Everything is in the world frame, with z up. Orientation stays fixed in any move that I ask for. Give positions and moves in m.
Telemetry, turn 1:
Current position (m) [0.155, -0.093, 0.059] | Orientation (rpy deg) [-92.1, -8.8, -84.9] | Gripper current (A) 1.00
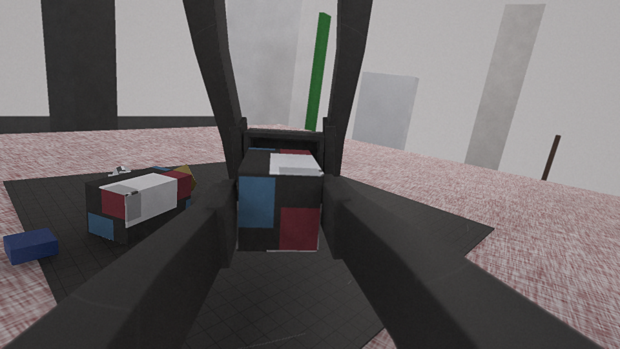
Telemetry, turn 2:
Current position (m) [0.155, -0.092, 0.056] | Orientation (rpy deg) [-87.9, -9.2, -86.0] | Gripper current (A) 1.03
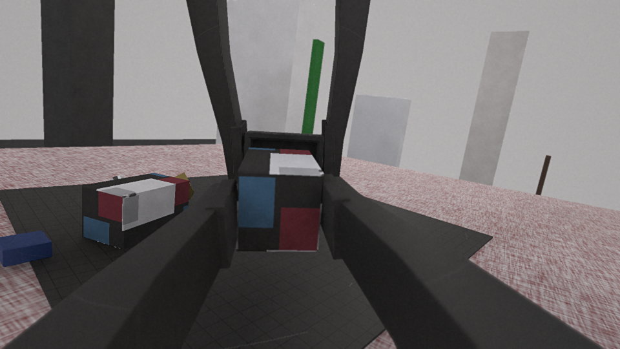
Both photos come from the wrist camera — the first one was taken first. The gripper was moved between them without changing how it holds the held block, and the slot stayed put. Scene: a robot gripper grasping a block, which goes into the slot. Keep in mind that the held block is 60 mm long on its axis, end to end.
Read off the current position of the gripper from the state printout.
[0.155, -0.092, 0.056]
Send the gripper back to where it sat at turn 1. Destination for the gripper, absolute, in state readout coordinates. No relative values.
[0.155, -0.093, 0.059]
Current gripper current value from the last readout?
1.03 A
